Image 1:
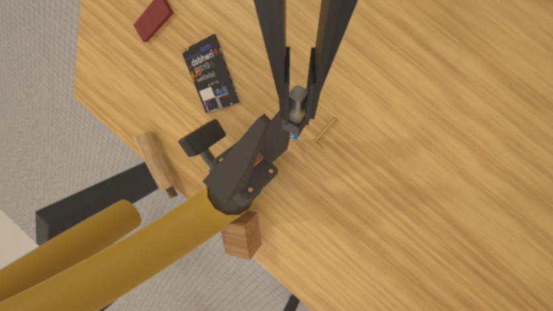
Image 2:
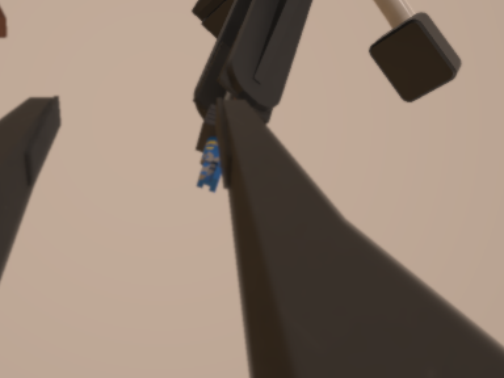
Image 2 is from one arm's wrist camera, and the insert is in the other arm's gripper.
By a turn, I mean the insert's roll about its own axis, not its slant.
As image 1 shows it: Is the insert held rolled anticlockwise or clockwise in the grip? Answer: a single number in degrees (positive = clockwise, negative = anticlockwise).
29

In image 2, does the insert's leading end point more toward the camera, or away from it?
toward

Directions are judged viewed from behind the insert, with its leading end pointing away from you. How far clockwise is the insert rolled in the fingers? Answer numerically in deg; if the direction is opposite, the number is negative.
29

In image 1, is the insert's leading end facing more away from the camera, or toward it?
away

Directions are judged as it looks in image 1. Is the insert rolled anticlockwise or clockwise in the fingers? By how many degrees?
clockwise, 29°
